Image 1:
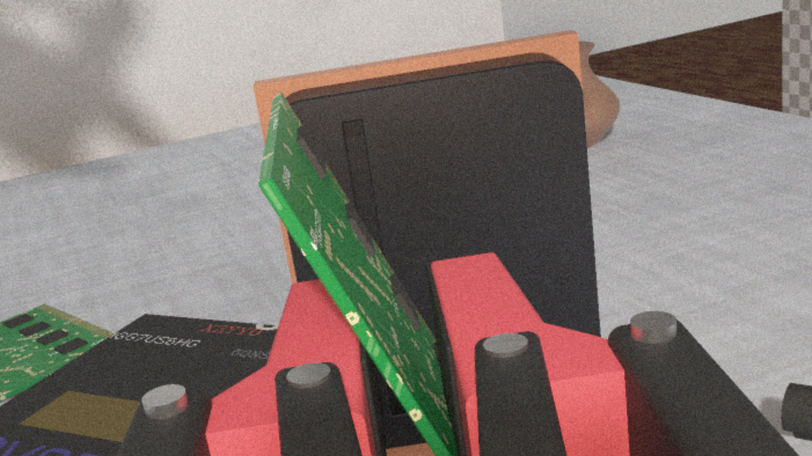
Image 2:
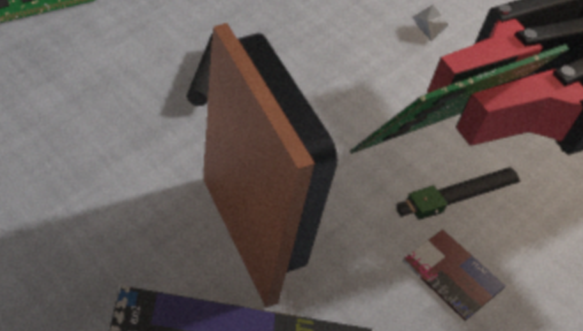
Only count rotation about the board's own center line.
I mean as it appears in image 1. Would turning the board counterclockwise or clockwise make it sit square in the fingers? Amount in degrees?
clockwise, 22°
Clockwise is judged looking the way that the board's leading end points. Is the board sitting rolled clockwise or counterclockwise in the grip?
counterclockwise
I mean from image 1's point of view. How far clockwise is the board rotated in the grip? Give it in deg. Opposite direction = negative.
-22
